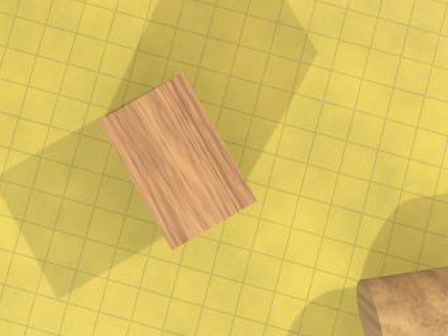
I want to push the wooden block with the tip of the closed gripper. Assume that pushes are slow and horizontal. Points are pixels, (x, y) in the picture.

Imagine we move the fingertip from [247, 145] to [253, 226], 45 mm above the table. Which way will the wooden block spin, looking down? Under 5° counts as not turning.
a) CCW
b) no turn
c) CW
c
